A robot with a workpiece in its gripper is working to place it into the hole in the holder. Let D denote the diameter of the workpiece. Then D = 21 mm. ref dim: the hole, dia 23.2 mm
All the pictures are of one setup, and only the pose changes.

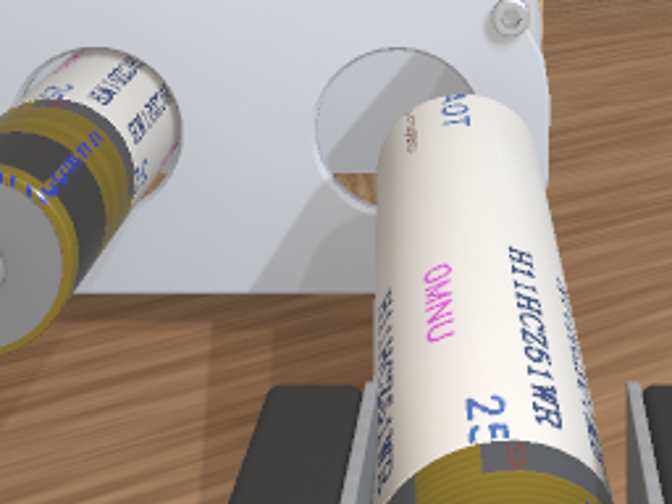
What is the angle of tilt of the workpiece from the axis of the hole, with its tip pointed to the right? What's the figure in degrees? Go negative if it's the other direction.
-8
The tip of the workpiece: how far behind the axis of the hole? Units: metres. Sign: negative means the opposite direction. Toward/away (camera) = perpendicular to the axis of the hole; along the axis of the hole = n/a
-0.002
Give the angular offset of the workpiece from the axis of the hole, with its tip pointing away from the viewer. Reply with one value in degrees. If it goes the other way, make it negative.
-10
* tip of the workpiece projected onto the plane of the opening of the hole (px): (460, 132)

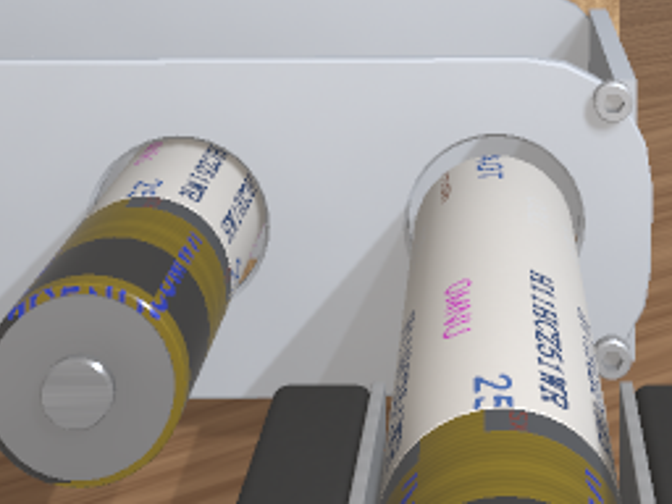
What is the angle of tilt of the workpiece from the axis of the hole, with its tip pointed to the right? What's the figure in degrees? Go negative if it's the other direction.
0
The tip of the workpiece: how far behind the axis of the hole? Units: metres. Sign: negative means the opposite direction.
0.000
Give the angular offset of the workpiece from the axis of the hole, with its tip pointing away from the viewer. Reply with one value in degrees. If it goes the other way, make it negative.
0
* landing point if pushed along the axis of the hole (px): (493, 224)

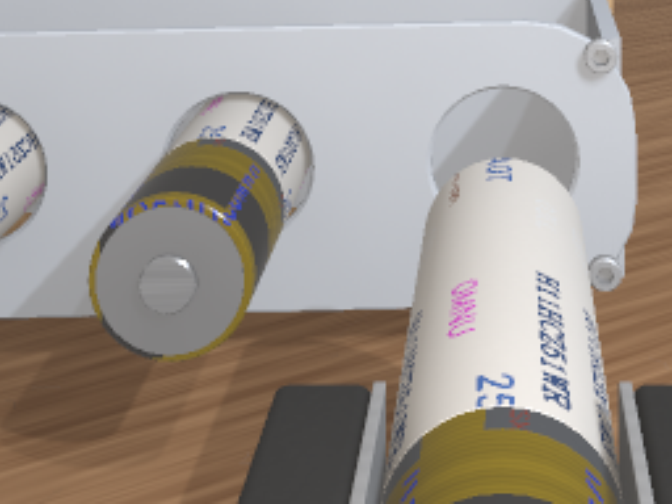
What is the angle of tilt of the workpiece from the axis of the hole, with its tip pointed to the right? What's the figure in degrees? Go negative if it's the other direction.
0
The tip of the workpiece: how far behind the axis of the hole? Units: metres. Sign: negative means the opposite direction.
-0.002
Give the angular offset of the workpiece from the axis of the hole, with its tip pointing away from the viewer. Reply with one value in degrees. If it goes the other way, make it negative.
0
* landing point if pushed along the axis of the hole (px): (503, 148)
